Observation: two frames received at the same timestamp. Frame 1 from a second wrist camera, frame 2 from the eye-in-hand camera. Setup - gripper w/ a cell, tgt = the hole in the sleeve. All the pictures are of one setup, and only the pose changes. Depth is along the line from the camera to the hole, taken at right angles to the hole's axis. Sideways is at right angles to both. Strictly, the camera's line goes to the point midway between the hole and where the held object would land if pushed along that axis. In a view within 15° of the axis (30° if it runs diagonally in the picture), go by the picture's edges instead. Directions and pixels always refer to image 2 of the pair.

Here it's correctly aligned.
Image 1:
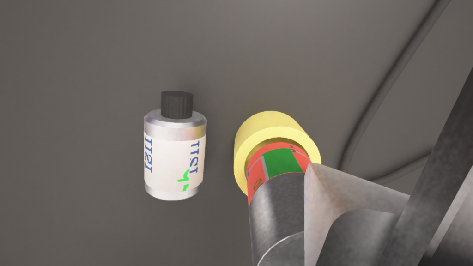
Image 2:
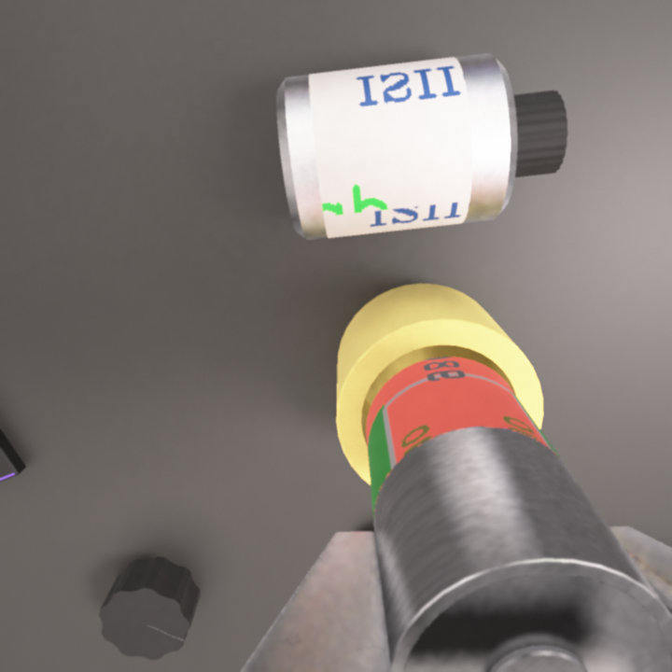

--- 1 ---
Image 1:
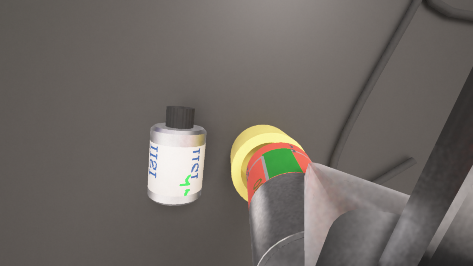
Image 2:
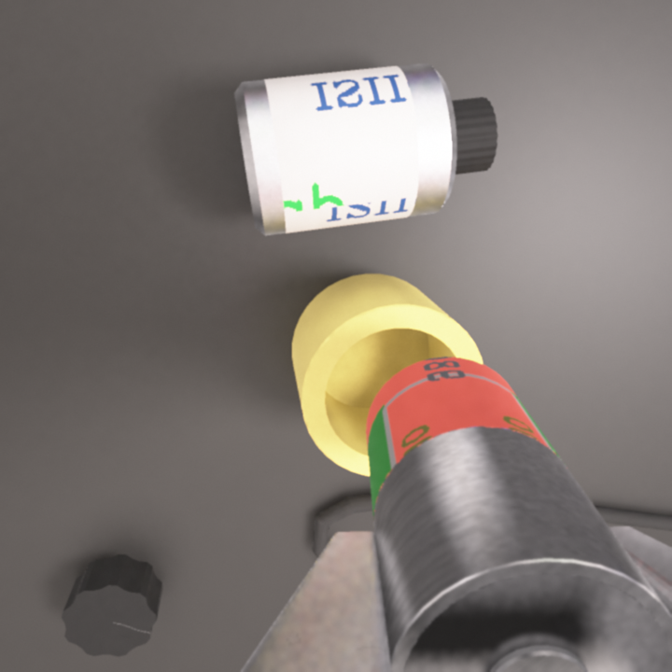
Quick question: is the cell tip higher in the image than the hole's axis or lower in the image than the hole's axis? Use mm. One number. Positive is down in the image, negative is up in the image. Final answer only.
0
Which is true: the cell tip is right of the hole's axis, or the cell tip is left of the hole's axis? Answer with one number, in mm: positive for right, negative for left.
6
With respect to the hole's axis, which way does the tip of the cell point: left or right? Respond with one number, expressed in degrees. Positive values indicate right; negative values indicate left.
8.7
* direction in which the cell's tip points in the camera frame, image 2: [0.00, -0.31, 0.95]

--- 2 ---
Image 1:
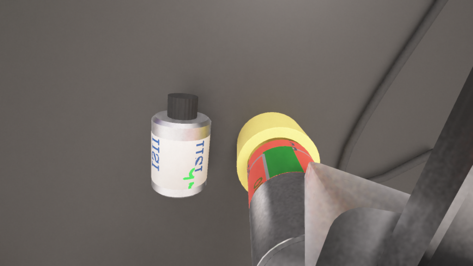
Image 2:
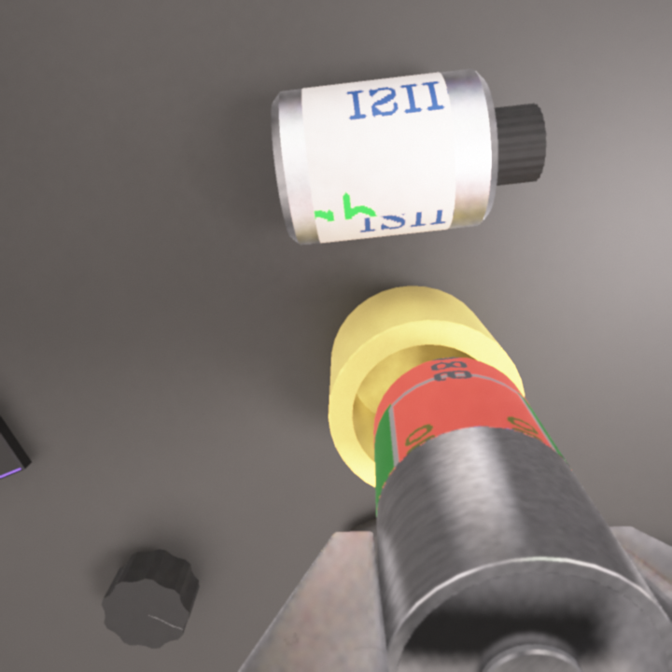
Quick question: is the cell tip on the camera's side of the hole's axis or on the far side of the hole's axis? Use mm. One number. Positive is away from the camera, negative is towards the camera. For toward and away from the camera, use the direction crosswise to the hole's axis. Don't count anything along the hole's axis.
-1
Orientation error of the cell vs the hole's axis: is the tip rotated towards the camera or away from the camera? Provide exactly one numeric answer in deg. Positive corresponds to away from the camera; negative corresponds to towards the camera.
0.9
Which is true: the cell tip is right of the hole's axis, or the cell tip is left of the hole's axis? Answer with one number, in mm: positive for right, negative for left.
4
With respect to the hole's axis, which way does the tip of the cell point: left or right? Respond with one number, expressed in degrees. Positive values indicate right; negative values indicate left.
1.9
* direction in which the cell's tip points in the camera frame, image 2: [0.04, -0.31, 0.95]

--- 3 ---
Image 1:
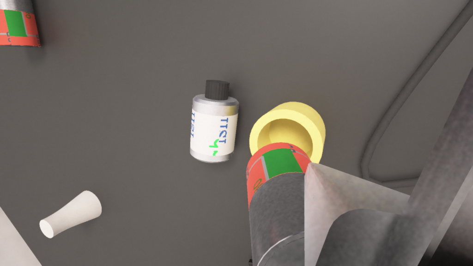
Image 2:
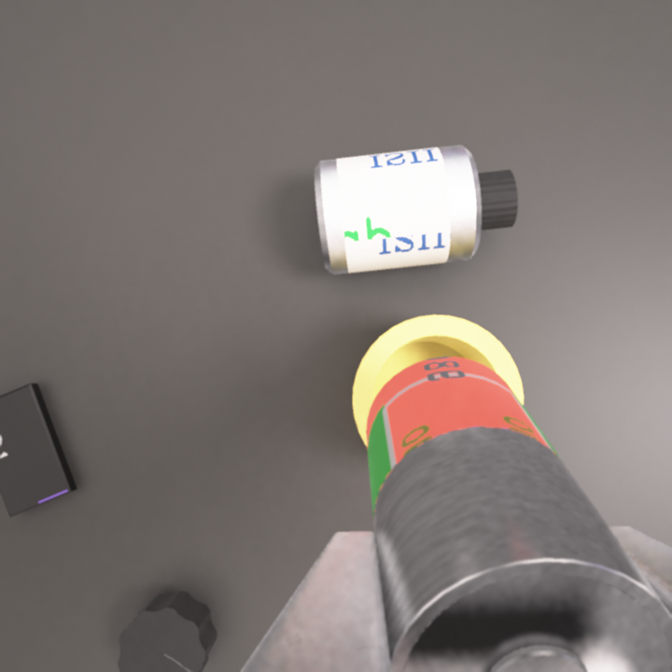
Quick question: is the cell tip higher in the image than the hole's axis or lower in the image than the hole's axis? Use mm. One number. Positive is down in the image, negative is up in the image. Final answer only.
5
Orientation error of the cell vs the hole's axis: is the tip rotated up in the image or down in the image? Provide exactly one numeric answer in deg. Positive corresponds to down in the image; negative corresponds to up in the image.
-21.9
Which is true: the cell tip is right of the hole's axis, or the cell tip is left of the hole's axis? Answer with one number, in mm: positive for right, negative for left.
-3
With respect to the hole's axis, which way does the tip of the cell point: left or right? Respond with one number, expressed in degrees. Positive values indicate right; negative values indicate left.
-2.1
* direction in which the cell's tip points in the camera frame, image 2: [0.00, -0.31, 0.95]
